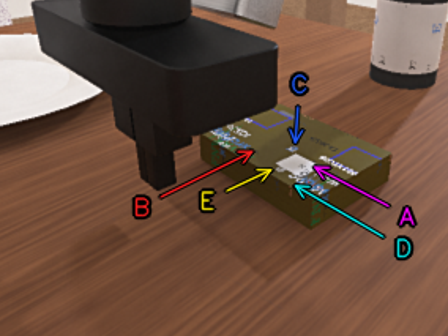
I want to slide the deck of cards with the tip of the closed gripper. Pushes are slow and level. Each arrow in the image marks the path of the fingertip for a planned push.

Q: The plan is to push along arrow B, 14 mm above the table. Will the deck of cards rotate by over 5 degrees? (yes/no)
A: yes
